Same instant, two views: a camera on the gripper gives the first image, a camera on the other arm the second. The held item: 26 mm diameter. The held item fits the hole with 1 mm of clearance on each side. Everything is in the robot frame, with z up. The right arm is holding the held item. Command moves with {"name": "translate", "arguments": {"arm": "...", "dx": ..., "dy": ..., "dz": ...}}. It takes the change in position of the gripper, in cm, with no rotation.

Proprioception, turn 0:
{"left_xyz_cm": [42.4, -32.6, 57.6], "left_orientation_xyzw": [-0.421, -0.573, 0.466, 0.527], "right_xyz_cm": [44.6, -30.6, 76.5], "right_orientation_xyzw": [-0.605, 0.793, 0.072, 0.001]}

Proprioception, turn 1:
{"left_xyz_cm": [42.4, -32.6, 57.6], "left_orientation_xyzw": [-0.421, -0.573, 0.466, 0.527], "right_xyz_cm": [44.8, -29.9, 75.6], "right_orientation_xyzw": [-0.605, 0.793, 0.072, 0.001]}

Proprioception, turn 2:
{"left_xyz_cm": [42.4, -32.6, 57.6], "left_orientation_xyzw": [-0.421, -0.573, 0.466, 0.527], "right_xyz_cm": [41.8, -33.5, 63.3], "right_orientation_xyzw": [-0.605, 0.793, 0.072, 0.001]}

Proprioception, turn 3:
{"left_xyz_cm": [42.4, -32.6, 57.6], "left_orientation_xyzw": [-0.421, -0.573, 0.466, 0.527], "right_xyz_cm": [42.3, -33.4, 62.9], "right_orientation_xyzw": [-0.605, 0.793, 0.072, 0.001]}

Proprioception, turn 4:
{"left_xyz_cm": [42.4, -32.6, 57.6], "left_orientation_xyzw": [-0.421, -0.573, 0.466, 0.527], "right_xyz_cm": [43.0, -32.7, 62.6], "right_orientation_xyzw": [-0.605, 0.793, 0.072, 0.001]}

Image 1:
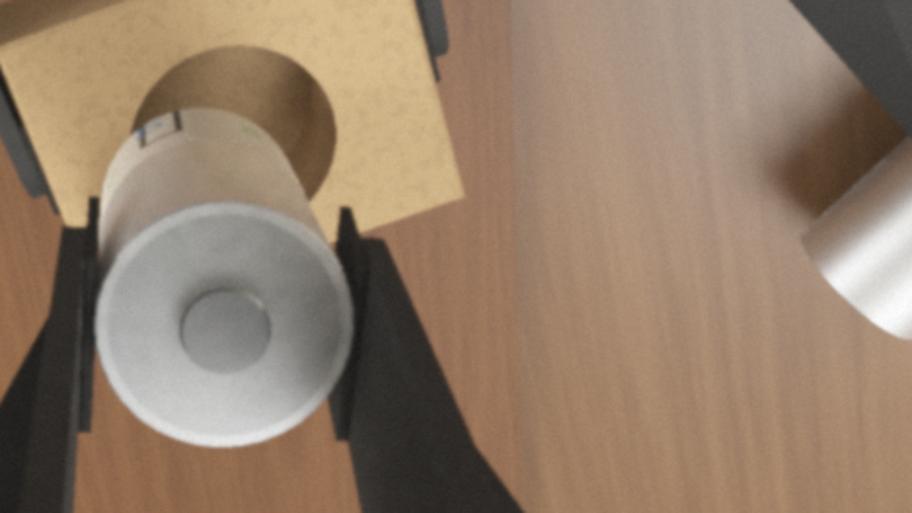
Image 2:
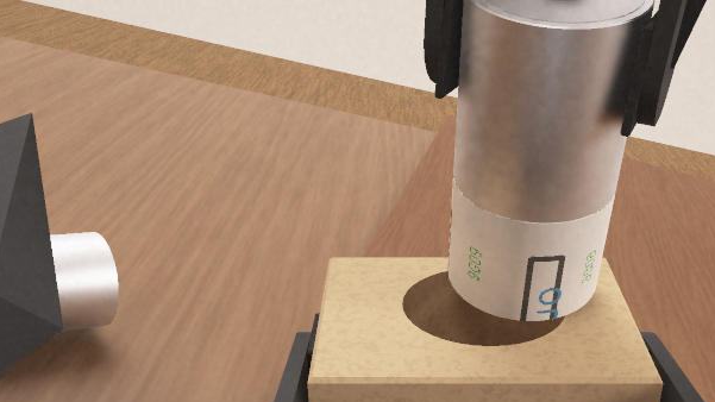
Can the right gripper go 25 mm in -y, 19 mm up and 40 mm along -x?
{"name": "translate", "arguments": {"arm": "right", "dx": -4.0, "dy": -2.5, "dz": 1.9}}
